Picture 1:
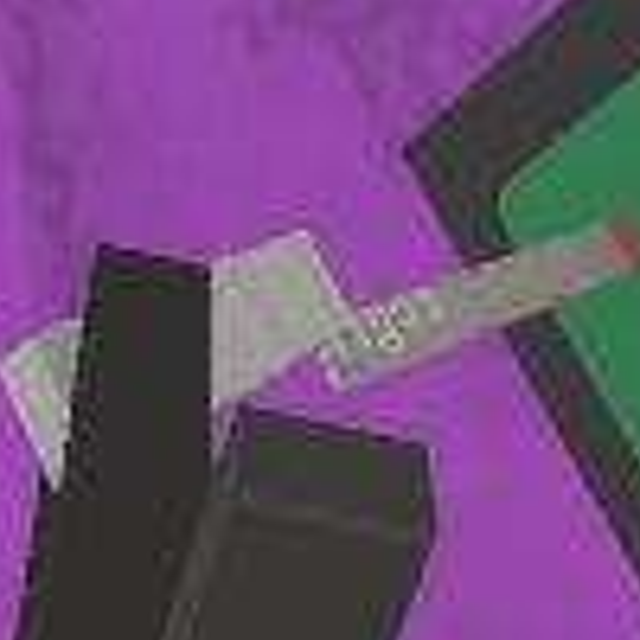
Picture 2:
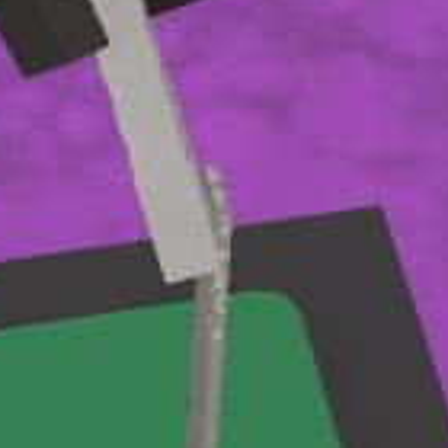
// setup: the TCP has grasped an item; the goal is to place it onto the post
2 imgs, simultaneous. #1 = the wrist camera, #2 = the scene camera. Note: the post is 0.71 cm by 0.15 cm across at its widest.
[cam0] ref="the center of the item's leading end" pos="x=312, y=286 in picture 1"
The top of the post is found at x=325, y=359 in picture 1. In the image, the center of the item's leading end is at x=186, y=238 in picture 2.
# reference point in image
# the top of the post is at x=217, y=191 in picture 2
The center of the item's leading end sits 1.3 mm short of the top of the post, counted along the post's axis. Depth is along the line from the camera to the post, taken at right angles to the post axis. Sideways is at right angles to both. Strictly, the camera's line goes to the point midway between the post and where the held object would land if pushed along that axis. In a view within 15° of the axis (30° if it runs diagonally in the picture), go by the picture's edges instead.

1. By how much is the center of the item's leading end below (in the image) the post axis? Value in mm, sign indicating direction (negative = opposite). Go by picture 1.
-7

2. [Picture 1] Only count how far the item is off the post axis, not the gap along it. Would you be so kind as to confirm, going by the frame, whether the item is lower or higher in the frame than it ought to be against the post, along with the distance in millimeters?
Higher, 7 mm

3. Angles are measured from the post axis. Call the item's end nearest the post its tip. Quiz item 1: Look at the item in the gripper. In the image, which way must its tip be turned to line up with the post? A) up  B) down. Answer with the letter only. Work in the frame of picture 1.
B

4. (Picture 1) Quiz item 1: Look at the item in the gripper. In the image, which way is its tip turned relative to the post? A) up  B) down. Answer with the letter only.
A

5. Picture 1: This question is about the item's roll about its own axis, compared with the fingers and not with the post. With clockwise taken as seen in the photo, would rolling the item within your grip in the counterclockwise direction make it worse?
No

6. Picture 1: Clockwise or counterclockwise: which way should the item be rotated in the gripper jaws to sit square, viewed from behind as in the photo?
Counterclockwise

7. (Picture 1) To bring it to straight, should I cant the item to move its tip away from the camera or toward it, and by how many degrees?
Tip toward the camera, 14°

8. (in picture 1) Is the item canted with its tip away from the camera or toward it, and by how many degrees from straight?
Tip away from the camera, 14°
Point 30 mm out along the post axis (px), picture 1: x=113, y=440
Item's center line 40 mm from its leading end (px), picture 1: x=93, y=390
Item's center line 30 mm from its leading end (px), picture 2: x=118, y=17
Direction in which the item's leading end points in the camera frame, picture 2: [0.16, 0.73, 0.66]
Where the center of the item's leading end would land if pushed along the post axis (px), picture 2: x=185, y=247
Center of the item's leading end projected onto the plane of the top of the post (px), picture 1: x=320, y=284
